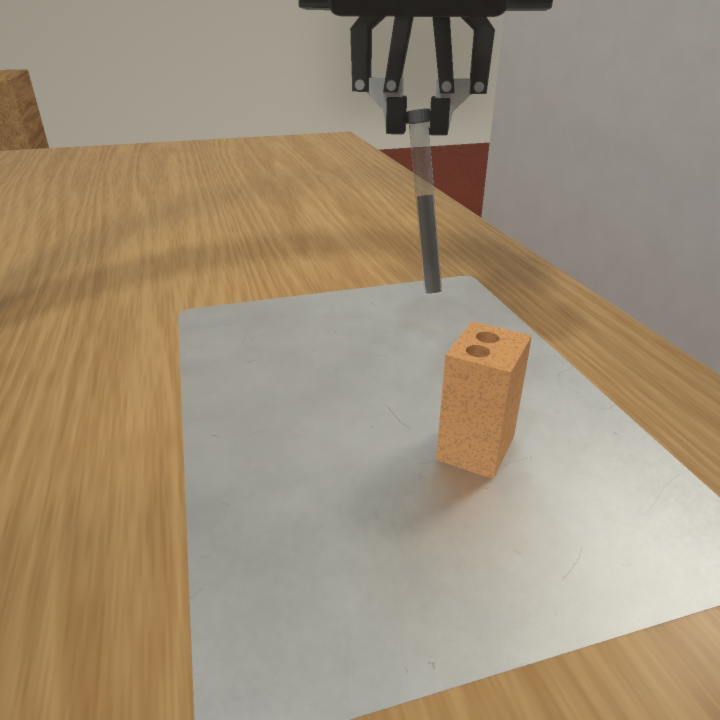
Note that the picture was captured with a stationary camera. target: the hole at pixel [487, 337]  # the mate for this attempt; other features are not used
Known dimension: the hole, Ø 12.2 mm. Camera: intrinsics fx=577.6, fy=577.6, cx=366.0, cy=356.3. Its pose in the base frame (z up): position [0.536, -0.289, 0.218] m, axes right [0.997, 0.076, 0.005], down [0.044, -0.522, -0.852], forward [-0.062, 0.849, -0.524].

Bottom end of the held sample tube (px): (433, 291)
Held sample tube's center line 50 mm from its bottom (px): (425, 196)
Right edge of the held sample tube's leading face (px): (441, 290)
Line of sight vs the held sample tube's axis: 79°
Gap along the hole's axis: 15 mm
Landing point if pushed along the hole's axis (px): (431, 316)
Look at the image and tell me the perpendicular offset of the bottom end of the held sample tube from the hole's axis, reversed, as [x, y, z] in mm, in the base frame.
[28.7, -21.0, 0.0]
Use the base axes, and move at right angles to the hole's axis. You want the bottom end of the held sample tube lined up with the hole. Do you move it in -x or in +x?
+x
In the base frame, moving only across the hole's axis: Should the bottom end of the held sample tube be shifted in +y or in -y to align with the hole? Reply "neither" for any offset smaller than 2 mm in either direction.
-y
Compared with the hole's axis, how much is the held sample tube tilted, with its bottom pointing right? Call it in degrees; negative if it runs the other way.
+10
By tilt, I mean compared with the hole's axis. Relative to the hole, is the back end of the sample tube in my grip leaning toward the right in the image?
No
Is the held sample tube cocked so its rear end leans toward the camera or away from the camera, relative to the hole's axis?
Away
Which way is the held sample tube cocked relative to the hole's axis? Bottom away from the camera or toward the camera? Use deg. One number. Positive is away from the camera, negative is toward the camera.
-13
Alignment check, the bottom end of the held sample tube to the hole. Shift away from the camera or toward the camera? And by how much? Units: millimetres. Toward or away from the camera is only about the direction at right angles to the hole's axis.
Toward, 18 mm
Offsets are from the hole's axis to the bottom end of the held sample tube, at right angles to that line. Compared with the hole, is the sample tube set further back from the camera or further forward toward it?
Further back
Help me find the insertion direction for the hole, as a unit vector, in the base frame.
[0.00, 0.00, -1.00]
